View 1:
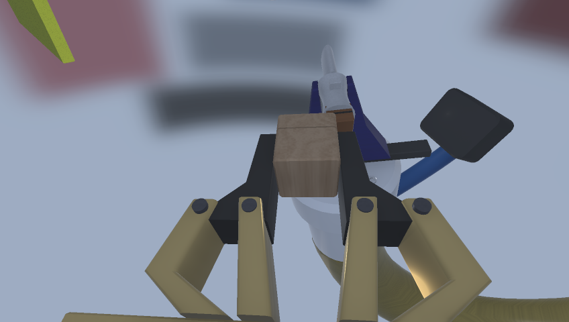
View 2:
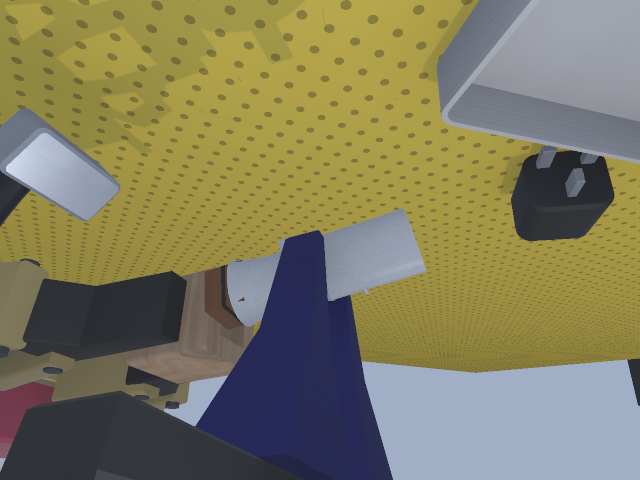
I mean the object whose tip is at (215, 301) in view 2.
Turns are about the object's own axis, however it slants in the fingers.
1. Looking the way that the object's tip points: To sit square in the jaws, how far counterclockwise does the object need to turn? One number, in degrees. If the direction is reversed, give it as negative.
-5

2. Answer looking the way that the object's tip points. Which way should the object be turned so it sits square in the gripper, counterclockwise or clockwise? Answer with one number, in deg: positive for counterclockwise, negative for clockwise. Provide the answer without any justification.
-5

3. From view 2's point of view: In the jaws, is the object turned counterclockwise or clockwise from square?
Counterclockwise

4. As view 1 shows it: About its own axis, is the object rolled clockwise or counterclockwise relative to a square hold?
Clockwise
